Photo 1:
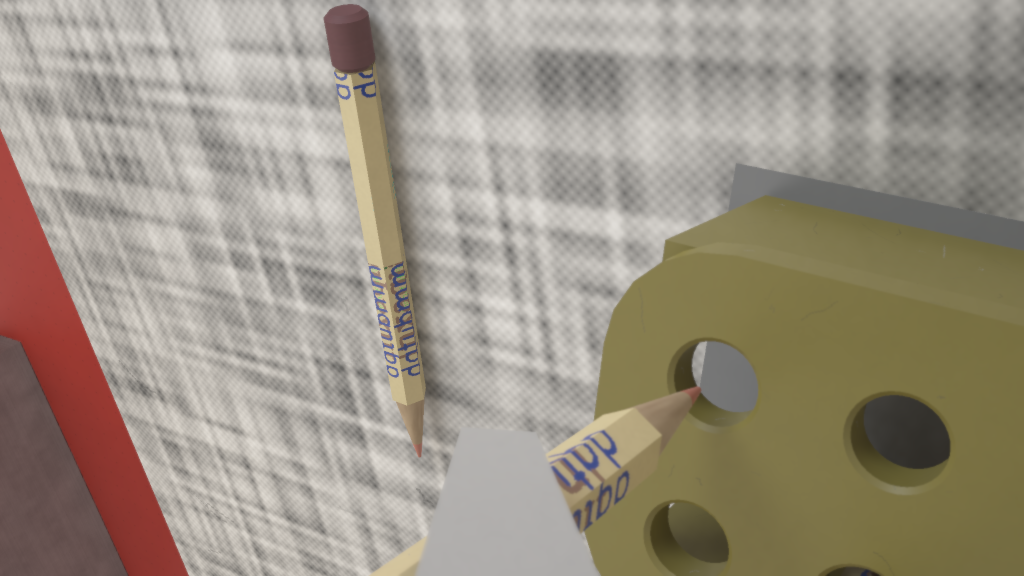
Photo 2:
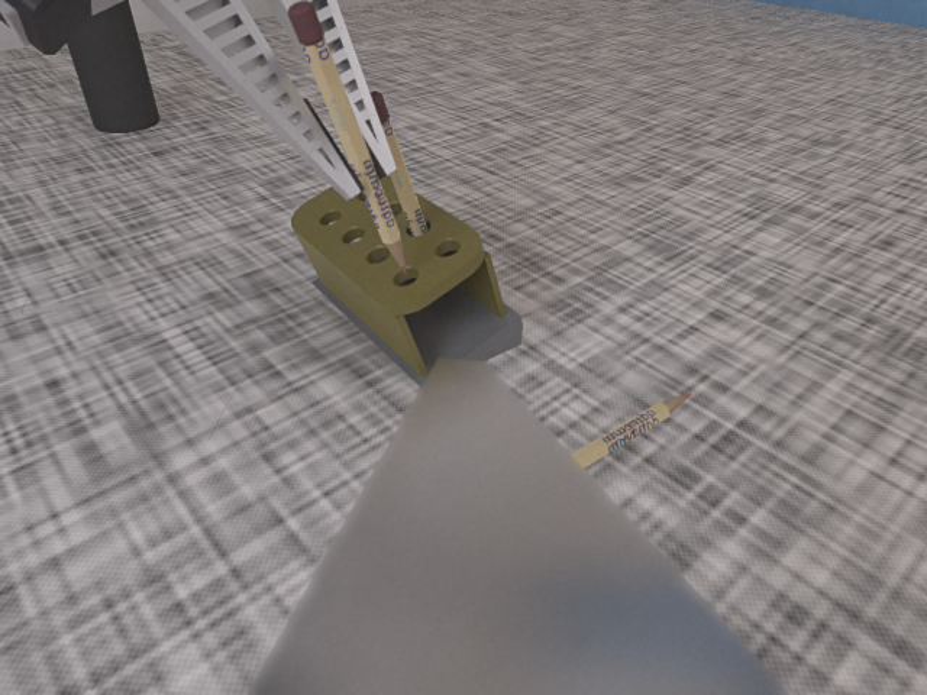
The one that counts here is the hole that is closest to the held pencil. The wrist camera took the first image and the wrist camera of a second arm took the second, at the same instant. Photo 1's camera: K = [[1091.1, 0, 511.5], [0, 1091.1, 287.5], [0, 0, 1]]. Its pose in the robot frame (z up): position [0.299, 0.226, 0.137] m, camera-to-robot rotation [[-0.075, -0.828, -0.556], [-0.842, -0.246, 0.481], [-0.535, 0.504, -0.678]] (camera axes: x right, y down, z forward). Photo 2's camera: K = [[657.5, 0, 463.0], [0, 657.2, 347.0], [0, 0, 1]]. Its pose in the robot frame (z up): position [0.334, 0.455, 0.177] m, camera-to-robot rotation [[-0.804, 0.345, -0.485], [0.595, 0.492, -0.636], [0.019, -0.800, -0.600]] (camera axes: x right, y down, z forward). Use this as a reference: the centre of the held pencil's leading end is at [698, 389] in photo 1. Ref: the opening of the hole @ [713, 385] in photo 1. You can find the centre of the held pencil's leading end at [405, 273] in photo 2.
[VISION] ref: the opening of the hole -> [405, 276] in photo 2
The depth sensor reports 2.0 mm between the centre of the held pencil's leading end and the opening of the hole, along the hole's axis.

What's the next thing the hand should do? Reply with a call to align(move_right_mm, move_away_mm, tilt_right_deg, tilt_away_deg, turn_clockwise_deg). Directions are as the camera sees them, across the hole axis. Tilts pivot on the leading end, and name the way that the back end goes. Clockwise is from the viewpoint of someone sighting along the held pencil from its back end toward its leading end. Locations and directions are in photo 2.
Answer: align(-0.5, 0.9, 0, 0, 0)
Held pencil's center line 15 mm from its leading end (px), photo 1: [641, 433]
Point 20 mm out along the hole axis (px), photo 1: [637, 445]
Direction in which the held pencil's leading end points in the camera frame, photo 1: [0.53, -0.22, 0.82]
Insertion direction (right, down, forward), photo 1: [0.53, -0.22, 0.82]
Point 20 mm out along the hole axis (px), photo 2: [389, 236]
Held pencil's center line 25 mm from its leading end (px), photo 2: [385, 222]
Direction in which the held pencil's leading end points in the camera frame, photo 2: [0.23, 0.65, 0.72]
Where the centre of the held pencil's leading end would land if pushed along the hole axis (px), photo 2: [407, 276]
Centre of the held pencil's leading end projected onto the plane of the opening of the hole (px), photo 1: [704, 384]
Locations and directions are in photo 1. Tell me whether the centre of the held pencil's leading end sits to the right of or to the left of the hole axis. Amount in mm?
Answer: 1.0 mm left
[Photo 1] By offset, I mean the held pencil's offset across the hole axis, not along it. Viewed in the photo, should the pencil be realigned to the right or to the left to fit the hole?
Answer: Right
